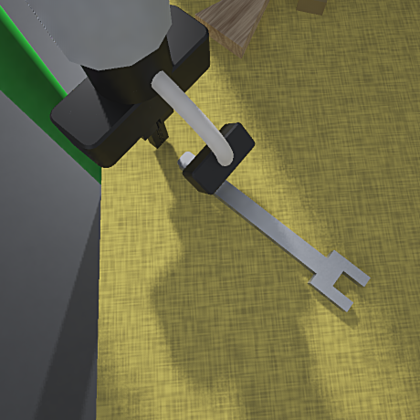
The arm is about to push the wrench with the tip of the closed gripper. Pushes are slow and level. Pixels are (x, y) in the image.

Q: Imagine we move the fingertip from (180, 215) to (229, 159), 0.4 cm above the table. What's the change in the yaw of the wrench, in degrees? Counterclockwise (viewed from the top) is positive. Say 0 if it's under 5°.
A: -21
